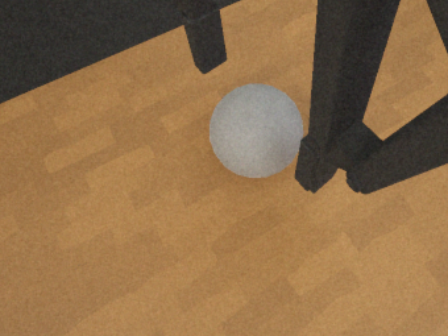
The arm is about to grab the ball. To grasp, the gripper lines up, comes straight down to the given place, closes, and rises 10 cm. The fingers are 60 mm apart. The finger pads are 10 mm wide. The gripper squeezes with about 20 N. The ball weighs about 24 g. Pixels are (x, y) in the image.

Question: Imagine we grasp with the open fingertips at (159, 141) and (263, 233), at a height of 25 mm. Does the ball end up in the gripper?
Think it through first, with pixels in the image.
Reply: Way in: clear.
Between the pads: nothing. They close 7 mm to the side of it.
Answer: No.
